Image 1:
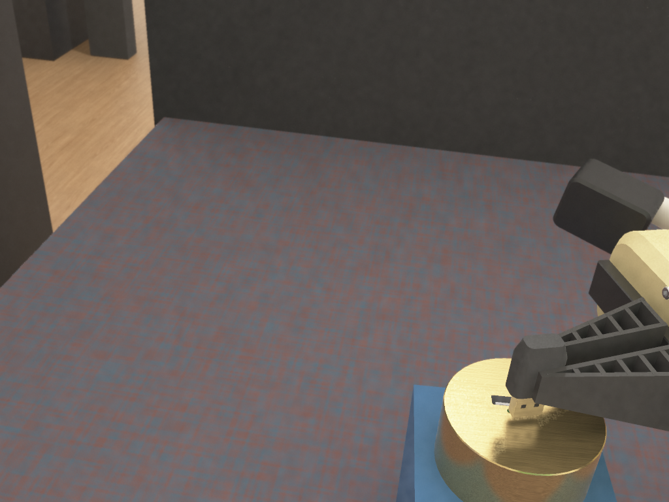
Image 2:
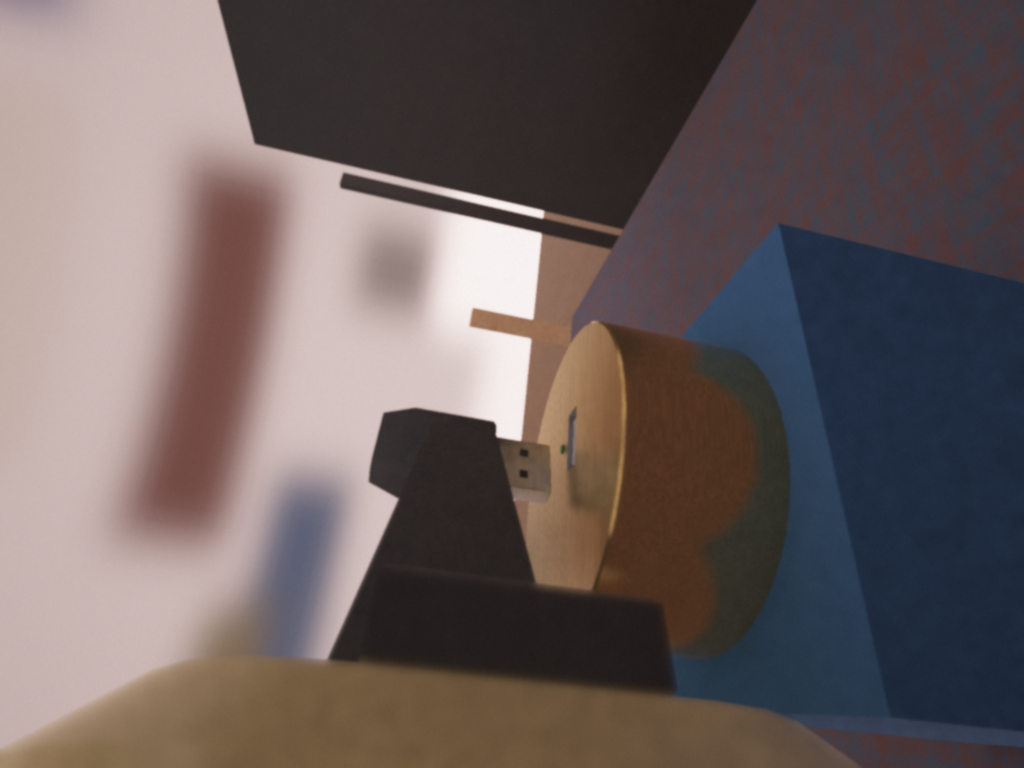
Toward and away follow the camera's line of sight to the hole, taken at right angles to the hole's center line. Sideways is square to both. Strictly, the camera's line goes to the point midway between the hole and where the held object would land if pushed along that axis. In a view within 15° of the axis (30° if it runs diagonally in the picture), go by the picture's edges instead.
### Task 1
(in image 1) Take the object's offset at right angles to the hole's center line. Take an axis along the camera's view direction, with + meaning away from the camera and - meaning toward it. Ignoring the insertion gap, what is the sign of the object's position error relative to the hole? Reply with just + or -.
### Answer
-
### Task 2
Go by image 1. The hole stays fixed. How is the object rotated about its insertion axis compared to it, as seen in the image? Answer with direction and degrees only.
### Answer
counterclockwise 15.5 degrees
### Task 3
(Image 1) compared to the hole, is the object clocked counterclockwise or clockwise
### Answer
counterclockwise
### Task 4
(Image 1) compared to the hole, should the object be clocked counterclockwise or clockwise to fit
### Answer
clockwise
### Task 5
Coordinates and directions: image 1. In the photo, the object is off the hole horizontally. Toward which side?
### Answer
The right side
